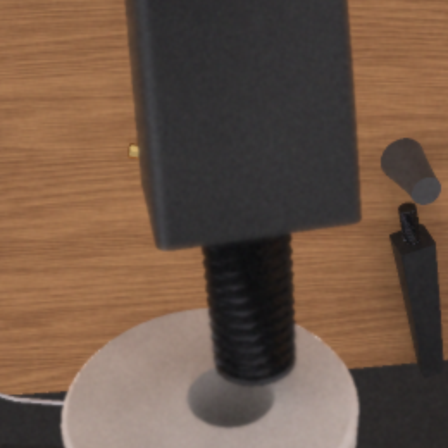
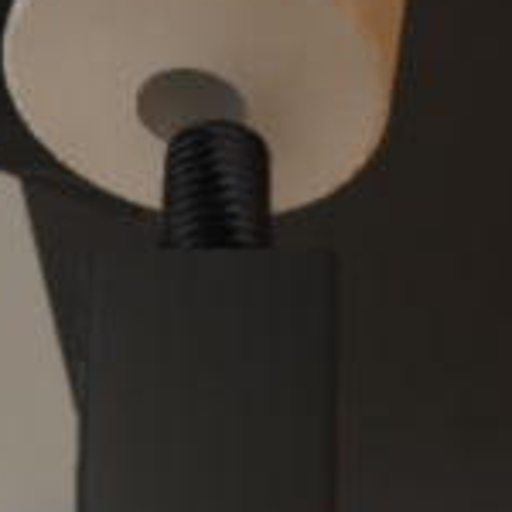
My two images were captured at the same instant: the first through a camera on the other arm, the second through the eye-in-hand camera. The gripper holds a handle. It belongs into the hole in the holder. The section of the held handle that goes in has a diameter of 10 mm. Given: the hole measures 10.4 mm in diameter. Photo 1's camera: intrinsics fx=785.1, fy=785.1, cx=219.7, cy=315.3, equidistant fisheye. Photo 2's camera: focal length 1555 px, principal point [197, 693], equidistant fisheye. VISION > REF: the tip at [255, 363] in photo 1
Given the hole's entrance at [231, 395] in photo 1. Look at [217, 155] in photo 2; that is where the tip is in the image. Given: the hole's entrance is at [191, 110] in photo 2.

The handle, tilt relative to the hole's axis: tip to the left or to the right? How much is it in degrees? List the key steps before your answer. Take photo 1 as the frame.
Tip at [255, 363]
30 mm back along its center line: [236, 118]
If it were straight, that would be at [244, 134]
The difference has a component of 6.0 px to the left
At about 10.15 px/mm, that's 6.0 / 10.15 = 0.6 mm
Its rear end leans asin(0.6 / 30) = 1° that way, so its tip points to the right
So: right, 1°
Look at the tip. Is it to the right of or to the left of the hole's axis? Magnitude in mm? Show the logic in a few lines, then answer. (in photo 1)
Tip at [255, 363], hole at [231, 395]
Gap along the axis ≈ 1.9 mm
Pushed straight in, it lands at [255, 375]
Its miss has a component of 25.9 px to the right
Scale that way ≈ 8.41 px/mm
Offset = 25.9 / 8.41 = 3.1 mm
So: right, 3.1 mm
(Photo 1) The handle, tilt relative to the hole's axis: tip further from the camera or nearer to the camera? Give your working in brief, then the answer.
If it were straight, the handle would be seen about 47° from end-on
It's seen about 55° from end-on
Its rear end leans 55 - 47 = 8° further from the camera, so its tip points nearer to the camera
So: nearer
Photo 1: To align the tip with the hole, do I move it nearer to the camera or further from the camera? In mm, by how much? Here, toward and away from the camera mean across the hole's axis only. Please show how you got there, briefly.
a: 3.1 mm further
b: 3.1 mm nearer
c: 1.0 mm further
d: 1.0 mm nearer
Photo 1: tip at [255, 363], hole at [231, 395]
Photo 2: tip at [217, 155], hole at [191, 110]
Let g be the gap along the axis, d the offset away from photo 1's camera, and s the offset to the right in photo 1
s ≈ 3.1 mm
In photo 1 it looks 3.5 mm out along the axis: 0.7 g + 0.71 d - 0.02 s = 3.5
In photo 2 it looks 3.3 mm across the axis (right is positive): 1.0 d + 0.07 s = 3.3
Solving: g = 2.0 mm, d = 3.1 mm
So: b
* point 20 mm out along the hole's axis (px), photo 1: [220, 255]
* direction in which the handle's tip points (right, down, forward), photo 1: [0.08, 0.85, 0.51]
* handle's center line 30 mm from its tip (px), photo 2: [212, 415]
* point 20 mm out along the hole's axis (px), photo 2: [150, 270]
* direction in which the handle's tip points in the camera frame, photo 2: [0.02, -0.90, 0.44]
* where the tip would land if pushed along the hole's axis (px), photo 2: [220, 141]
